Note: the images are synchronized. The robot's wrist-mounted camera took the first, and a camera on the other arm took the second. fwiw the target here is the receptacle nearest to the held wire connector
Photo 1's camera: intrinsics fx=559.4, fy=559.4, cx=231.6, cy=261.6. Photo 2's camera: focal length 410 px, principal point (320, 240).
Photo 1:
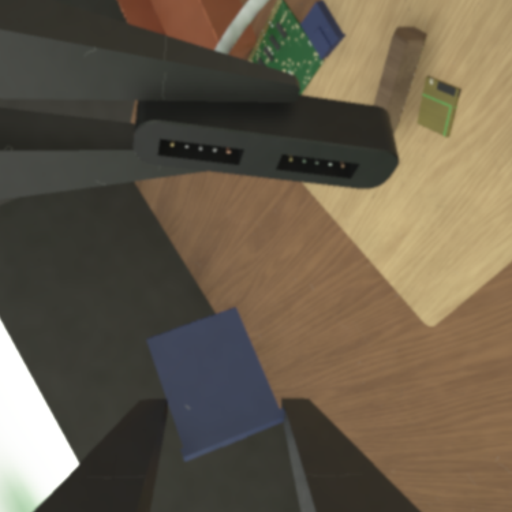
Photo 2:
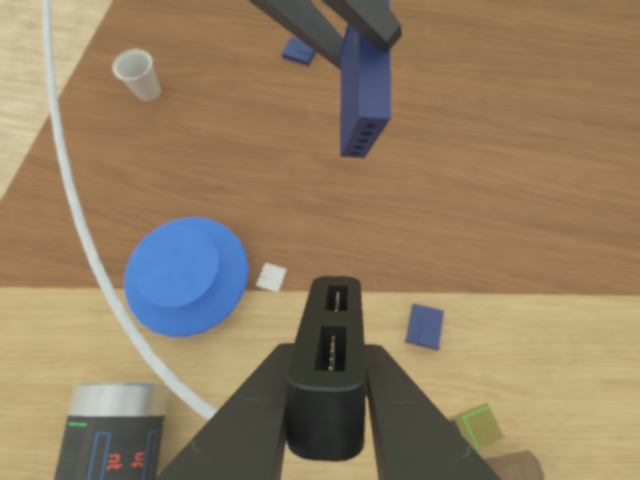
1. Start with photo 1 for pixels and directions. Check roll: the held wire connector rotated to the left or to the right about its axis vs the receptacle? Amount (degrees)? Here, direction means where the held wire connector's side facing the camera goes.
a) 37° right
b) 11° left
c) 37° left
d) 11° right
b
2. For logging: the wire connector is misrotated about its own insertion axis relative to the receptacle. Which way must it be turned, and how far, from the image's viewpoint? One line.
clockwise 11 degrees
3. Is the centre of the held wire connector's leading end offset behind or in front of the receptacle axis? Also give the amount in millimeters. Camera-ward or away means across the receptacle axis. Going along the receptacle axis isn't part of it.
6.6 mm behind
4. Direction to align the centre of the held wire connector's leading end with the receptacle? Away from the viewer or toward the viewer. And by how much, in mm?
6.6 mm toward
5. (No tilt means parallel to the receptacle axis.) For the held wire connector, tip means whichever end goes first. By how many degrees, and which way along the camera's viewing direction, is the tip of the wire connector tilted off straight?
2° toward the camera
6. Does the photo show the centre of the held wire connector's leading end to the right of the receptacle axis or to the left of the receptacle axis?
left
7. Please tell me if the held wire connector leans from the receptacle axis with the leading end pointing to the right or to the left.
left
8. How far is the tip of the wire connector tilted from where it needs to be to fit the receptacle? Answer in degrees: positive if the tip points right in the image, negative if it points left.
-21°
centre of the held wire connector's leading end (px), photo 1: (192, 326)
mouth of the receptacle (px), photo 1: (200, 152)
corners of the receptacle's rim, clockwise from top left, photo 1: (159, 138), (244, 149), (239, 165), (157, 155)
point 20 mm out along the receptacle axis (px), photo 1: (200, 208)
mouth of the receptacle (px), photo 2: (332, 346)
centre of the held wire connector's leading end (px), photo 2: (362, 140)
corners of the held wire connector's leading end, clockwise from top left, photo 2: (359, 117), (391, 119), (365, 158), (339, 157)
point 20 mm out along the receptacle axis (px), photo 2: (332, 273)
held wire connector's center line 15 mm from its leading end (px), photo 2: (362, 80)
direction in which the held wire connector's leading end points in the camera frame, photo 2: [-0.01, 0.99, -0.14]
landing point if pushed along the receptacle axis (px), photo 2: (357, 348)
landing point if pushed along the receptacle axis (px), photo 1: (195, 166)
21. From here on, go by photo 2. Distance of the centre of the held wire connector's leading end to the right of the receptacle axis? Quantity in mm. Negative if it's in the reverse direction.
6.7
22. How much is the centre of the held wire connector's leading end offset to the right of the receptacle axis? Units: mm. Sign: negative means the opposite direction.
6.7
